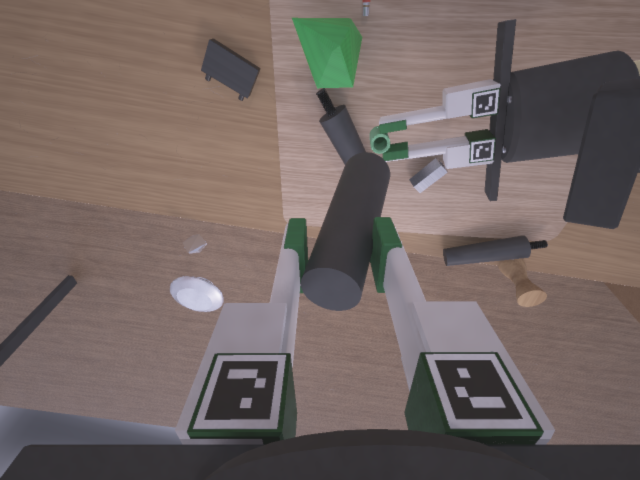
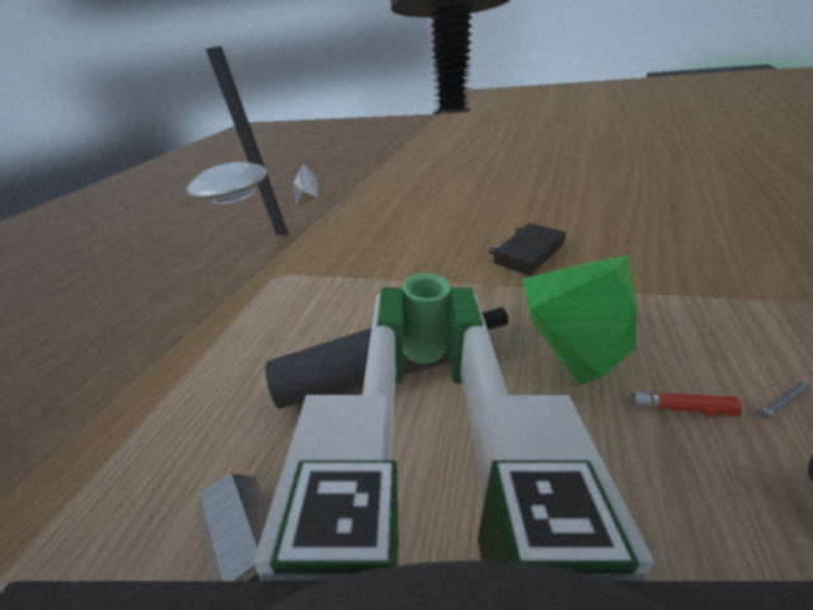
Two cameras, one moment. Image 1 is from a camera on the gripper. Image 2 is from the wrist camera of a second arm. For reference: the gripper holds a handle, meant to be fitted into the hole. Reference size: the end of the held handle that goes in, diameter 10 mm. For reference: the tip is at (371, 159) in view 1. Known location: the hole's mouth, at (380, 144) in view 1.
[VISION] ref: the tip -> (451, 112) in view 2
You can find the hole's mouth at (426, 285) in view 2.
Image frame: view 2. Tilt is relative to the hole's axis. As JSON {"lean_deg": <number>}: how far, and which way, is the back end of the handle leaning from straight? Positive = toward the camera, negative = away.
{"lean_deg": -10}
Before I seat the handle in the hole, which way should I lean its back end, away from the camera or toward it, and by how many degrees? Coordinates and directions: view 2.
Toward the camera, by 10 degrees.
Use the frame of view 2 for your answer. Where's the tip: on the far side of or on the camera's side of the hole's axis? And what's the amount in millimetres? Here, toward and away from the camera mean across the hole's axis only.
9 mm to the far side
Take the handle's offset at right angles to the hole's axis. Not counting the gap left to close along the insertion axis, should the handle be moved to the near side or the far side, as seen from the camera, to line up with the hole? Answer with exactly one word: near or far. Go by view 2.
near
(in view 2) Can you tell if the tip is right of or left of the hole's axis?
right
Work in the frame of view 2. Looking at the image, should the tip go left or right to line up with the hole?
left
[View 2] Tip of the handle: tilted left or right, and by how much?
Right by 5°
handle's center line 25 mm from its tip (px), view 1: (365, 176)
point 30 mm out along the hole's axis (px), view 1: (383, 155)
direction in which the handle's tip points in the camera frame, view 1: [0.26, -0.62, 0.74]
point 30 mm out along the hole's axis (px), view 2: (430, 196)
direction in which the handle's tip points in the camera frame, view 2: [0.06, 0.88, 0.47]
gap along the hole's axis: 49 mm
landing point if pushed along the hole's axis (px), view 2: (441, 271)
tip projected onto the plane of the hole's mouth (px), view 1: (368, 139)
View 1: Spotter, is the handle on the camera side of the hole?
Yes
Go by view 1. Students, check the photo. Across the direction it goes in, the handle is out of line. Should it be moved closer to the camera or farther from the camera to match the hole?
Farther
